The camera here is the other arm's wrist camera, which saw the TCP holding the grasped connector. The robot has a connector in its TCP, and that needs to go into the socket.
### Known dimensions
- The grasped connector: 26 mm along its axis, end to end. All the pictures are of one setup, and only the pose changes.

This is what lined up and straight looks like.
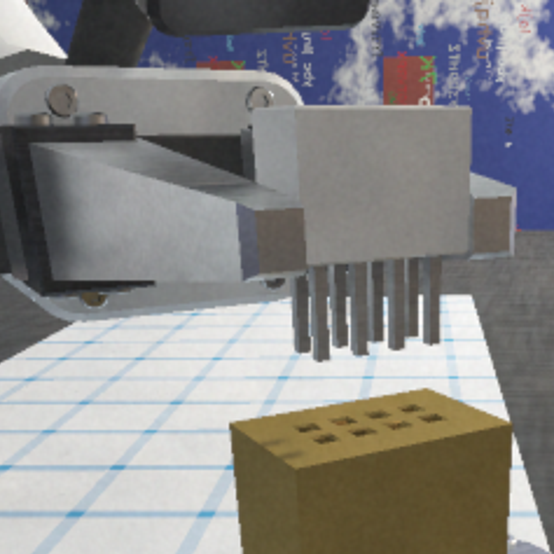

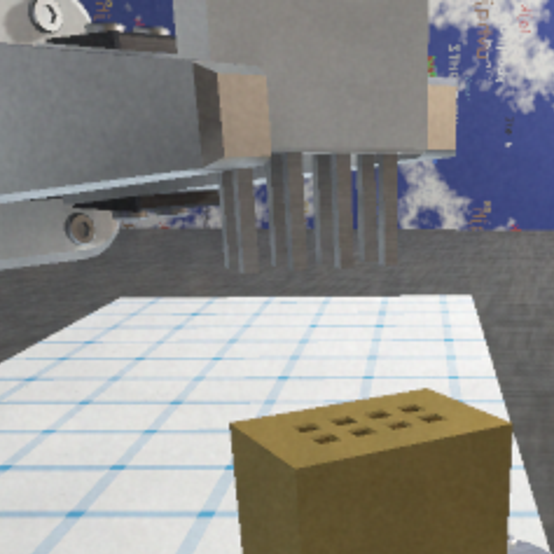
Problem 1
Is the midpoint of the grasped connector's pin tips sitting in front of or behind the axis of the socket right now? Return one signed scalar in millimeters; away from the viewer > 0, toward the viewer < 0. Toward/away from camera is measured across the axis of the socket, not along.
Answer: -10.8
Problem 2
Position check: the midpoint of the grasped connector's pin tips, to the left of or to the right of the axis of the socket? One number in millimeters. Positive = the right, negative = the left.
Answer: -6.0
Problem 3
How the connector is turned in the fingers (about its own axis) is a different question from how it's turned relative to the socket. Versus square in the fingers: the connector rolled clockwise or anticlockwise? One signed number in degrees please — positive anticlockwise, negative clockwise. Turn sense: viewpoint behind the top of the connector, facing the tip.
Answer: -25
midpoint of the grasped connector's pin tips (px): (312, 266)
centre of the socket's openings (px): (370, 422)

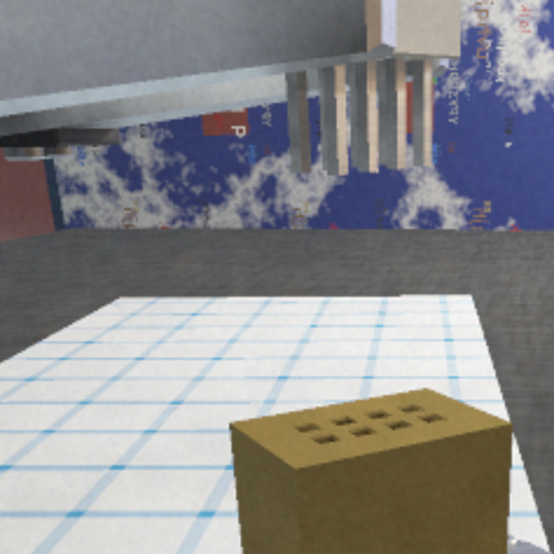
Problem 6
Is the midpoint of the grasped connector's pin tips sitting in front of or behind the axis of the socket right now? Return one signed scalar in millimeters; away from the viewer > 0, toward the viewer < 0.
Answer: -0.1
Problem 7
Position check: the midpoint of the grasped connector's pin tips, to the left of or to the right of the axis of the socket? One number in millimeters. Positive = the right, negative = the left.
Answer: 0.1
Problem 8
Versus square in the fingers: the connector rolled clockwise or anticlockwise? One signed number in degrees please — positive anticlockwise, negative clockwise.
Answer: -24
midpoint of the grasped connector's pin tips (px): (364, 169)
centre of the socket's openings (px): (370, 422)

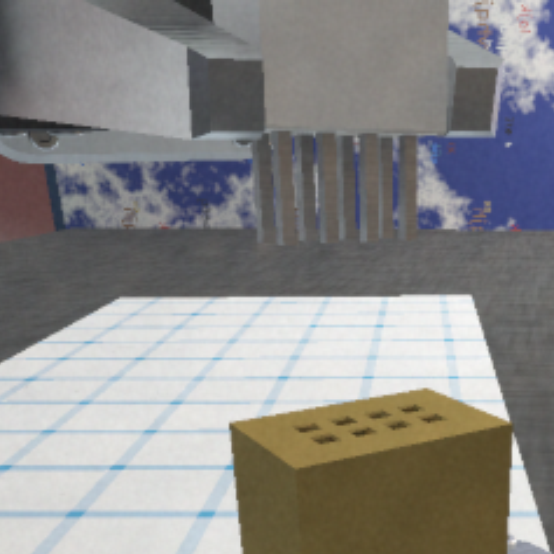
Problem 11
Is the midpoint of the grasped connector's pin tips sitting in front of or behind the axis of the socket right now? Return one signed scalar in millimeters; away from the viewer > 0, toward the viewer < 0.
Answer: -3.2
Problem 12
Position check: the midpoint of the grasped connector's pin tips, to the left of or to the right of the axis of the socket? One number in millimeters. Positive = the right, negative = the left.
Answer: -3.1
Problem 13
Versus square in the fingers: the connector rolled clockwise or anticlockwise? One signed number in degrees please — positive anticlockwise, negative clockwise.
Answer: 2
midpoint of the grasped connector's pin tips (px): (338, 241)
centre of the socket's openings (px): (370, 422)

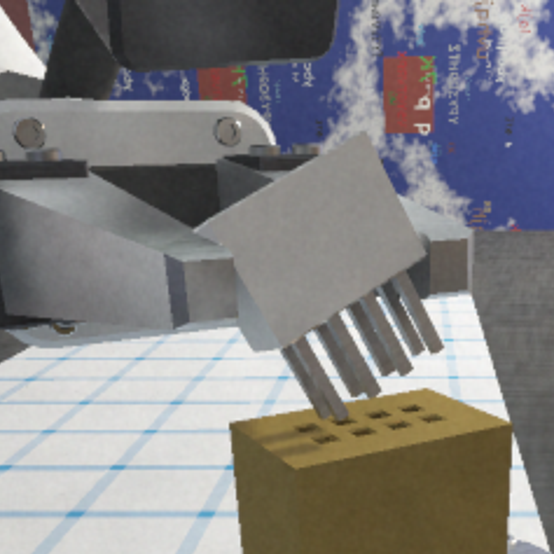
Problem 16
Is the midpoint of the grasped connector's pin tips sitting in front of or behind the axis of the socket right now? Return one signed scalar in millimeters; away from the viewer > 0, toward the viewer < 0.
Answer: 0.7
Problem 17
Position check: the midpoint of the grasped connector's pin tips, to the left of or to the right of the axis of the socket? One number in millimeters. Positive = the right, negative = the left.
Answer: 1.6
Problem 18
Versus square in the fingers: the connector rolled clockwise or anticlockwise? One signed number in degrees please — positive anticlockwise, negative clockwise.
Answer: -4
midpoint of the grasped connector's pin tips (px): (382, 383)
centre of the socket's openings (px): (370, 422)

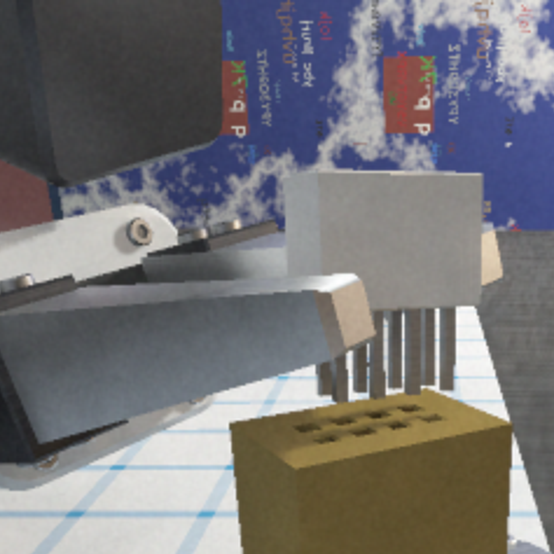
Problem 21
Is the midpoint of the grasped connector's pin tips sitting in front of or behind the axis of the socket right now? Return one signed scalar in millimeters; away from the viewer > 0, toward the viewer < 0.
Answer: 4.3
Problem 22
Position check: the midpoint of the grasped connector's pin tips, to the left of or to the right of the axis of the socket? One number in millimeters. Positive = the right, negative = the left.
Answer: 2.2
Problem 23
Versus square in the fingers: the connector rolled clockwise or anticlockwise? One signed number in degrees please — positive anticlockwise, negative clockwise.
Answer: -25
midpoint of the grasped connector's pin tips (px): (386, 393)
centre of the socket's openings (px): (370, 422)

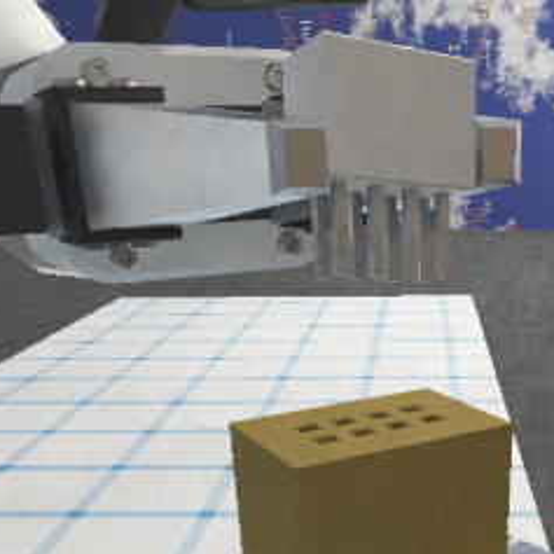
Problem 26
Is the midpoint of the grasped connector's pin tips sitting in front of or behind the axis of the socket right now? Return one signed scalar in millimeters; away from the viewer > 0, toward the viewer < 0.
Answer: 11.3
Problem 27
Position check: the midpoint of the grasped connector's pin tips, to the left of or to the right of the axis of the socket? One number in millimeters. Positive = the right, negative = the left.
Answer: 2.1
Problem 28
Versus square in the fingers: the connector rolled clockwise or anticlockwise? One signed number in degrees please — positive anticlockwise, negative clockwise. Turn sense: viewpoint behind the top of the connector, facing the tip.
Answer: 1
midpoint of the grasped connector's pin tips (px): (383, 279)
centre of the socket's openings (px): (370, 422)

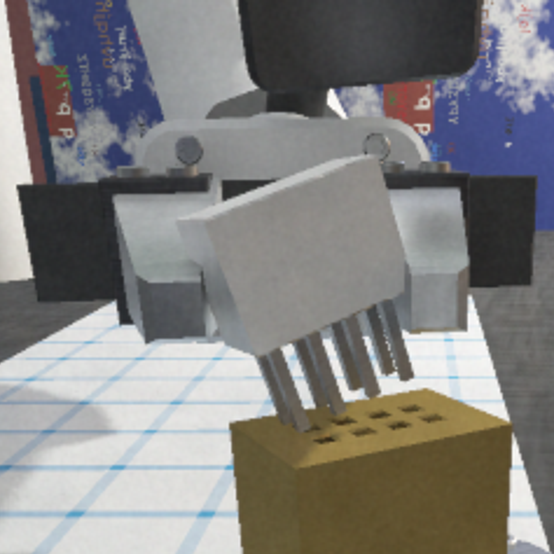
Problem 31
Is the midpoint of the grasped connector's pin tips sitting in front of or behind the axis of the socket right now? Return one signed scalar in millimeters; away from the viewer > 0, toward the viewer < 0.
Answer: 1.1
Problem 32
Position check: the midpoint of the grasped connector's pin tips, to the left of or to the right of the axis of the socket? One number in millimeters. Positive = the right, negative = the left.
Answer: -2.7
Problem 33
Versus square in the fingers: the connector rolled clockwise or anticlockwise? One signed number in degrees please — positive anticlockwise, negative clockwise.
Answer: 21
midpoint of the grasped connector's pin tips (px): (347, 400)
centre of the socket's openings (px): (370, 422)
